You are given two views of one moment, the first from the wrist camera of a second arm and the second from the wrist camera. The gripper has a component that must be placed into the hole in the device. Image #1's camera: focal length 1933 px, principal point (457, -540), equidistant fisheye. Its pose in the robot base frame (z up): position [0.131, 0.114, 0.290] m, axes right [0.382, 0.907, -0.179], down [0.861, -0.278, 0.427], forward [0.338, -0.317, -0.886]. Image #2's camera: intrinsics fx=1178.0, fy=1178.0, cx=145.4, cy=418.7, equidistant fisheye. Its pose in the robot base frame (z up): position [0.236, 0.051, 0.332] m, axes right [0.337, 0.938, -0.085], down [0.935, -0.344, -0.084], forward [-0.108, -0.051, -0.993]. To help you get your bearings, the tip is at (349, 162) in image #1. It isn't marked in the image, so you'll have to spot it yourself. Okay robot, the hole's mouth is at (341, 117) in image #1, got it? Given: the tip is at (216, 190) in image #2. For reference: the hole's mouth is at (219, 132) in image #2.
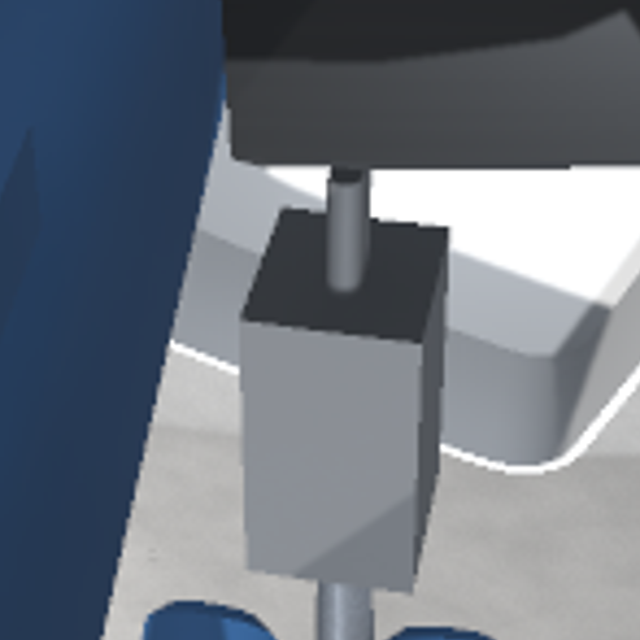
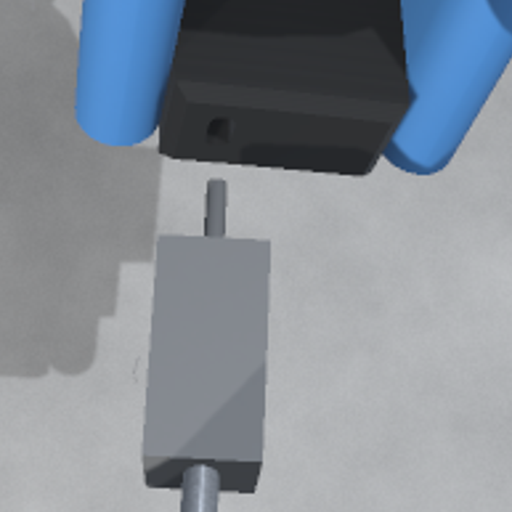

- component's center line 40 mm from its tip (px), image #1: (344, 603)
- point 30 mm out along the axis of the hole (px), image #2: (217, 401)
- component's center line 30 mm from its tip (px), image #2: (201, 462)
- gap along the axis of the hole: 5.3 mm
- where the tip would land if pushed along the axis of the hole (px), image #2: (216, 146)
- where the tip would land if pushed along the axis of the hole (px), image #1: (347, 88)
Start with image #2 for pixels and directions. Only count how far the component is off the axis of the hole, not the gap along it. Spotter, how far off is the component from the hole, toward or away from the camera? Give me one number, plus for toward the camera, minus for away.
-3.2 mm
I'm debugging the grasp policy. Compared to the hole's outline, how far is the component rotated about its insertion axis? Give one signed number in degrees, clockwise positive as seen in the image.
-8°
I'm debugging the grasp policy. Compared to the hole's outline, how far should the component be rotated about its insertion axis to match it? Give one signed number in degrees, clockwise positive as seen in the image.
8°
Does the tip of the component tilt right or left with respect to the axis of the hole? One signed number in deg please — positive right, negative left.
2
